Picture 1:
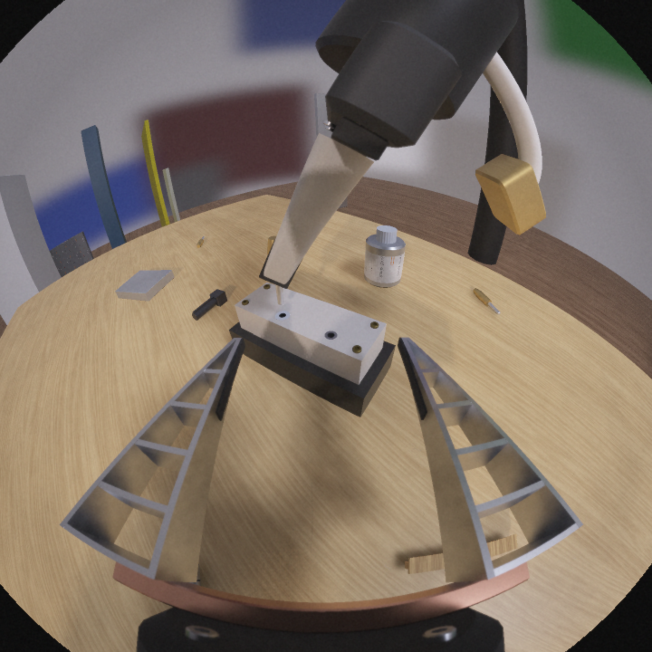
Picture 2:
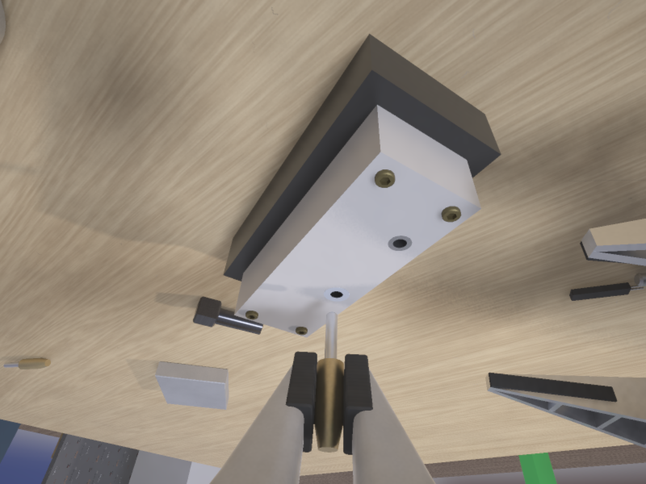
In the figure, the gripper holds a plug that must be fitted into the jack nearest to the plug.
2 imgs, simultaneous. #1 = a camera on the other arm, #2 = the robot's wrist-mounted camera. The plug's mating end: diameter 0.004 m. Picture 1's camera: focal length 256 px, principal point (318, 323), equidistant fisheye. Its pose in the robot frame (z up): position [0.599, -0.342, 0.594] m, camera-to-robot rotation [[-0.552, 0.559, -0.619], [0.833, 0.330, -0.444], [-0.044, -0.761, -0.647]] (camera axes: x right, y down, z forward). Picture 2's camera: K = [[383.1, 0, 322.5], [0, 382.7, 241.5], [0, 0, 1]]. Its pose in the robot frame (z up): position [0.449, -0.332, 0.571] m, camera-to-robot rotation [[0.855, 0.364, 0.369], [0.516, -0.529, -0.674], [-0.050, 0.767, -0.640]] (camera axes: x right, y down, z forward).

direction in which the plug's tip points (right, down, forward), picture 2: [0.04, -0.75, 0.66]
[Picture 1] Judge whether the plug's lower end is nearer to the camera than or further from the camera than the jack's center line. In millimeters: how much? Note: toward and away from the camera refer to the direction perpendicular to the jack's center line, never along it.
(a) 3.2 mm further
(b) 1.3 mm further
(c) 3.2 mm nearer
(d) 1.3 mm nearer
b
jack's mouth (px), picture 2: (336, 294)
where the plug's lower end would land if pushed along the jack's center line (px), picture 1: (282, 314)
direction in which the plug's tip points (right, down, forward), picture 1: [0.01, 0.76, 0.65]
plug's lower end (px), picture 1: (281, 303)
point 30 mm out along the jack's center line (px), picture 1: (275, 272)
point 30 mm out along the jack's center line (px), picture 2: (334, 377)
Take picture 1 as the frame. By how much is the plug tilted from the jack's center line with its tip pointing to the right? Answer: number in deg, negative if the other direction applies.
-2
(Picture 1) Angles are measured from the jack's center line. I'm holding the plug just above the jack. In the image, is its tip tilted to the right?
No
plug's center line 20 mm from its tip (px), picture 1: (277, 275)
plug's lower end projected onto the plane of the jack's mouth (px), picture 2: (332, 294)
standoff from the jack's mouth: 7.9 mm
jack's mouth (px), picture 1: (282, 315)
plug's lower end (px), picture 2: (332, 314)
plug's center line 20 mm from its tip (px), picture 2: (330, 370)
